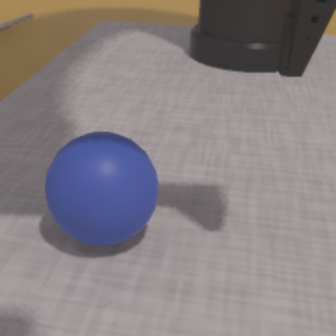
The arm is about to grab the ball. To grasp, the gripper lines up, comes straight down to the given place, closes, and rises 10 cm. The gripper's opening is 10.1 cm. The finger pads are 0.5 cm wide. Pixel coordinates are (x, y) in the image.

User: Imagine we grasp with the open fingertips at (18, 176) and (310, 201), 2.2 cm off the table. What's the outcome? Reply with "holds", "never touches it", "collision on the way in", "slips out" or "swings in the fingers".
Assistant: holds
